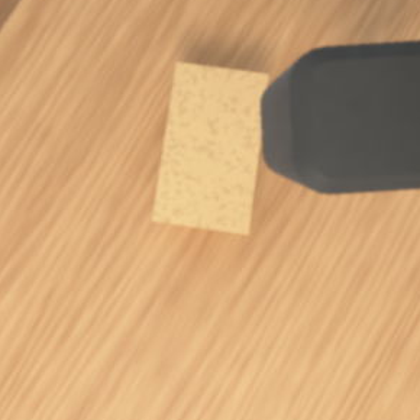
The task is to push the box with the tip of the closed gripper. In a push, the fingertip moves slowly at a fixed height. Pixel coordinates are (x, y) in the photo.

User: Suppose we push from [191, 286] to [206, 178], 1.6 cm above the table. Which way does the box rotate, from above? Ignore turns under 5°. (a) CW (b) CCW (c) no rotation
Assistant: c
